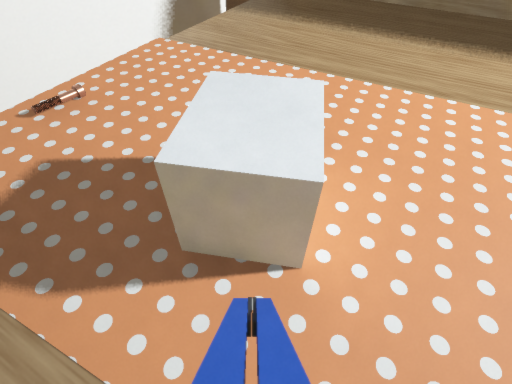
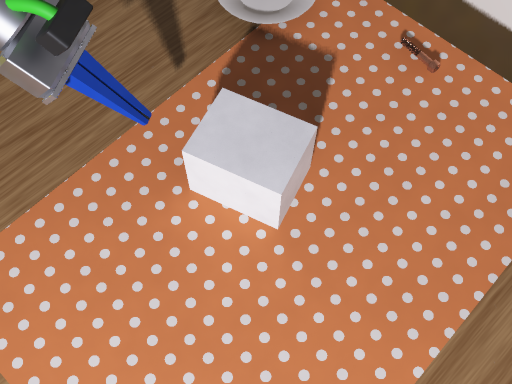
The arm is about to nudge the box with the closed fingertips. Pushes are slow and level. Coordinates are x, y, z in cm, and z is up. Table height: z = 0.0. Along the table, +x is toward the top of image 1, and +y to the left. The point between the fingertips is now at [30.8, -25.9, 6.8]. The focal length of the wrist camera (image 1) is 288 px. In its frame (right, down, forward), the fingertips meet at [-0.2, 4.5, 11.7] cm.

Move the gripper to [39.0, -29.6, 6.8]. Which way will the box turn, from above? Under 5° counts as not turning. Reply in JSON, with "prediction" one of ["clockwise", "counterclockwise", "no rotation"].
{"prediction": "counterclockwise"}

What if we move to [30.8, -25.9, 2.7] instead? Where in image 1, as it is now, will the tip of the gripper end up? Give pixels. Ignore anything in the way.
[251, 336]
